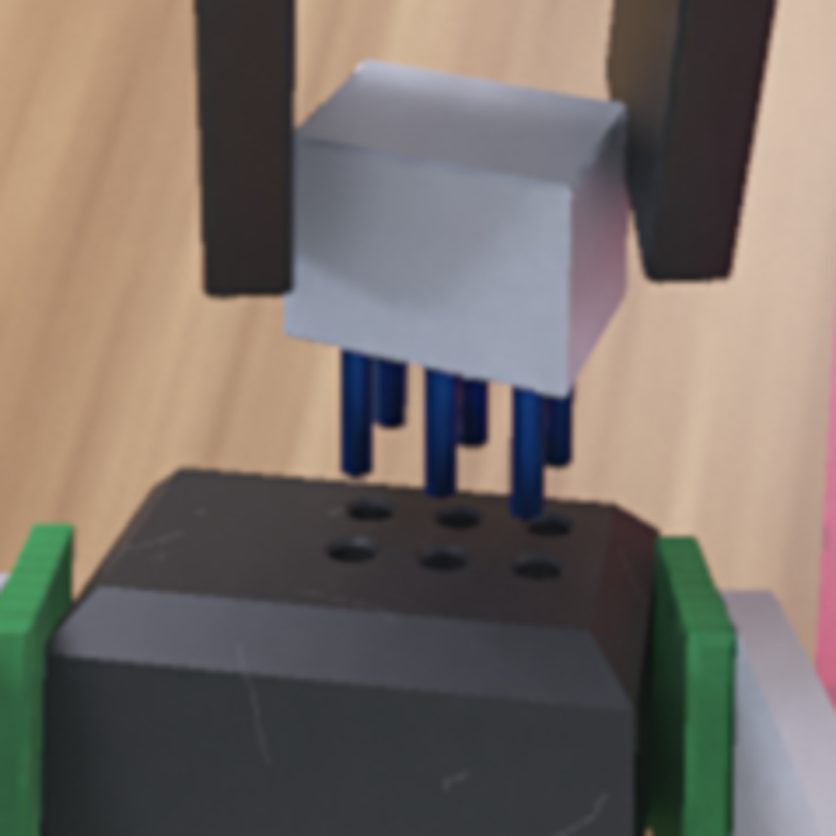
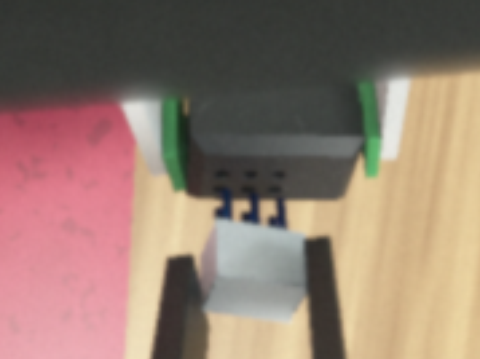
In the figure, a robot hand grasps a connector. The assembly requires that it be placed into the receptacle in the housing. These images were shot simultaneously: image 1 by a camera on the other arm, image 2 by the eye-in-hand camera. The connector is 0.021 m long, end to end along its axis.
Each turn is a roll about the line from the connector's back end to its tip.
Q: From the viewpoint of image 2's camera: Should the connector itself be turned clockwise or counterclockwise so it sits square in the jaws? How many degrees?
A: Counterclockwise, 26°
